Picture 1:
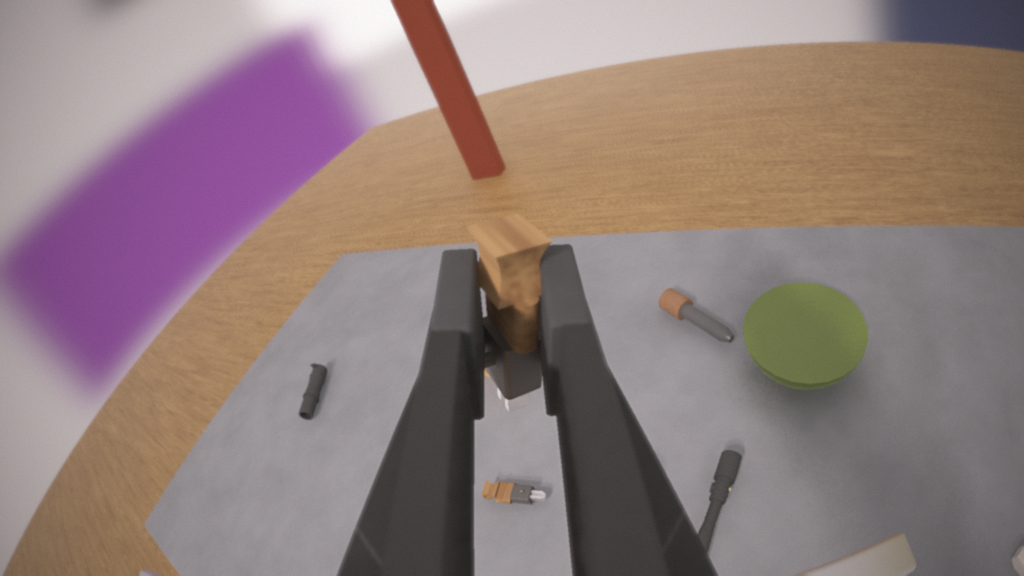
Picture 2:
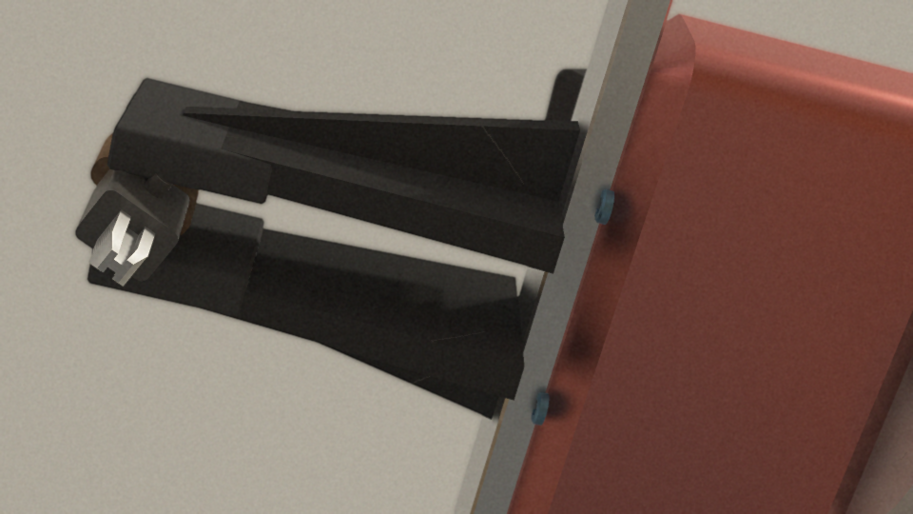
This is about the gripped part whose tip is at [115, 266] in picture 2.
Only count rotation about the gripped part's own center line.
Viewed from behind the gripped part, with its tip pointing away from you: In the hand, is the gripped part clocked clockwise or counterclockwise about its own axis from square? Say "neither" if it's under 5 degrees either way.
Counterclockwise
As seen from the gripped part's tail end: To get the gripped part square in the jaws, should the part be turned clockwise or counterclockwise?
Clockwise
